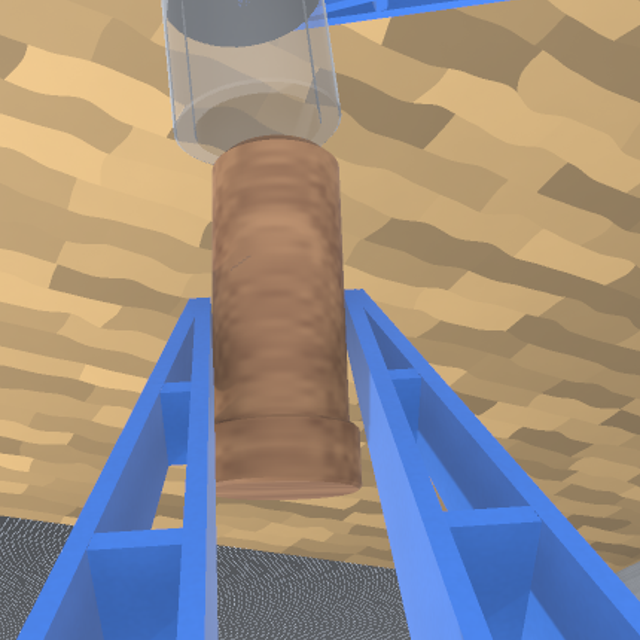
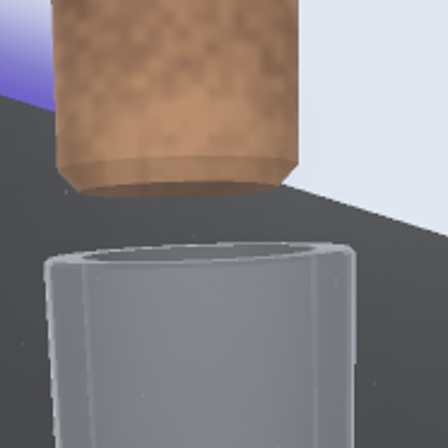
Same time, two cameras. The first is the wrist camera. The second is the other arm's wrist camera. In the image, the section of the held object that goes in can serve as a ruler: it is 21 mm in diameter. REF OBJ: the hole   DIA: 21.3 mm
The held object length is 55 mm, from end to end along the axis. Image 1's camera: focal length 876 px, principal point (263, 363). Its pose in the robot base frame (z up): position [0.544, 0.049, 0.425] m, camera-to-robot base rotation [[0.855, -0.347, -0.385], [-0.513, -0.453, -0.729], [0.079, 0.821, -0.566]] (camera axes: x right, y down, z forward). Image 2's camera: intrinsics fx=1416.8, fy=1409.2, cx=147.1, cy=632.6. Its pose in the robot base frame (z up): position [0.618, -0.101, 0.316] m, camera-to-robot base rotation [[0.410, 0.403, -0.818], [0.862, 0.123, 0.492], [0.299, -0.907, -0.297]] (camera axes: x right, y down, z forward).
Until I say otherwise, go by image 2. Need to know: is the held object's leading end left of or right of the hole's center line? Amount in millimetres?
2 mm left

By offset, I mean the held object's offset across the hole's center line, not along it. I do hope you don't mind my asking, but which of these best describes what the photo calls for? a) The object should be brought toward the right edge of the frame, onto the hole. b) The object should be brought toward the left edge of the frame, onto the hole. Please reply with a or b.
a

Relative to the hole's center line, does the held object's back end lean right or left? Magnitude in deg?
1° right

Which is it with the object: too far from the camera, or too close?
Too close to the camera, 2 mm.

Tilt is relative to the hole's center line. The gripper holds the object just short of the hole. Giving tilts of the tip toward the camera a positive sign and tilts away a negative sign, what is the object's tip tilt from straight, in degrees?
+5°
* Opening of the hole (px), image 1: (257, 128)
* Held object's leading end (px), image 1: (275, 161)
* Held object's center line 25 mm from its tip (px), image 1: (278, 303)
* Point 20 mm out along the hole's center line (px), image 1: (271, 239)
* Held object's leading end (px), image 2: (178, 190)
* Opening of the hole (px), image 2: (198, 252)
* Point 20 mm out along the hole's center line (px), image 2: (191, 13)
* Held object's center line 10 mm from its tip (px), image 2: (175, 69)
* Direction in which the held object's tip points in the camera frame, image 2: [0.02, 0.97, 0.22]
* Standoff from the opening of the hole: 6 mm
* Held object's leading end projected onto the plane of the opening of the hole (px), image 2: (180, 254)
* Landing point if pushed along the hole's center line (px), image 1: (271, 132)

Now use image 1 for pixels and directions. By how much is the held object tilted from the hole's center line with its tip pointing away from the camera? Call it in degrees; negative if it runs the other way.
+1
